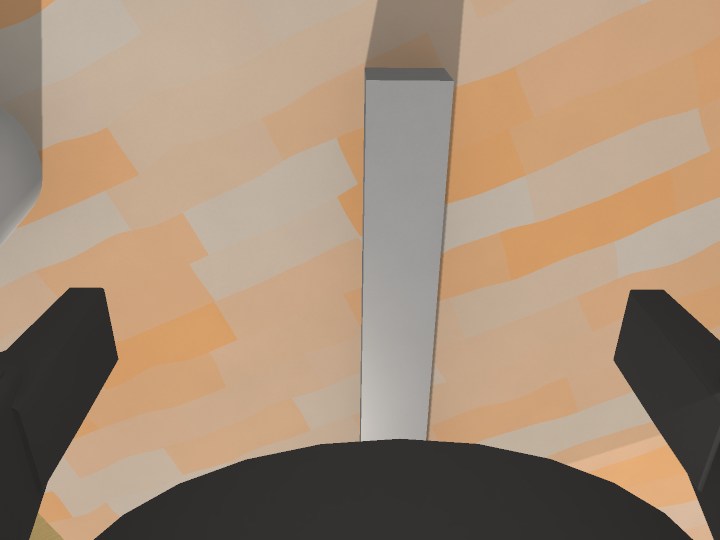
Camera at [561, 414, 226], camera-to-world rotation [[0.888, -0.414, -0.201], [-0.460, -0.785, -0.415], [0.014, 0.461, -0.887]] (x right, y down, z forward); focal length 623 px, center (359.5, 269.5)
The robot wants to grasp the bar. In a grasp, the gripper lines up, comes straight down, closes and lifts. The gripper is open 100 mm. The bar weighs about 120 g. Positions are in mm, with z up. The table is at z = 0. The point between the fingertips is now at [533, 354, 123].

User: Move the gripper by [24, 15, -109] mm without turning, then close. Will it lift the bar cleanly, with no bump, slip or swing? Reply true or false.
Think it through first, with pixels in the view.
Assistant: Open fingertips: [254, 86] and [553, 88]
Their height above the table: 14 mm
Way in: clear.
The fingers overlap it by 9 mm from their tips.
Width at the pads: 27 mm
Once gripped, the pads press on it head-on.
Weight: about 120 g
Center of mass: [395, 336], 100 mm horizontally from the middle of where it's gripped
The pads can hold that.
Answer: true

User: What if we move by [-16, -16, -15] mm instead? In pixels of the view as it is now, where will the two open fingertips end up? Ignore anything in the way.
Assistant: [122, 370] and [550, 370]

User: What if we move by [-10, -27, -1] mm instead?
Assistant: [153, 434] and [609, 434]
